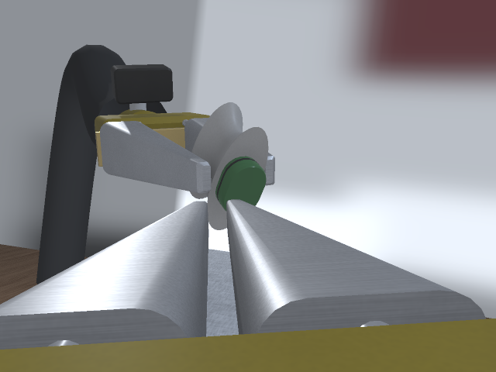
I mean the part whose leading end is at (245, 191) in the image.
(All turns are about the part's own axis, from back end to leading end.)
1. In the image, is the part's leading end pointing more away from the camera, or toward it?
Toward
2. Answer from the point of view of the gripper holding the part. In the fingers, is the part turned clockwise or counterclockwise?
Counterclockwise
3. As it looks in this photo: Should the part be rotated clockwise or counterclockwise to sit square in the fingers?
Counterclockwise
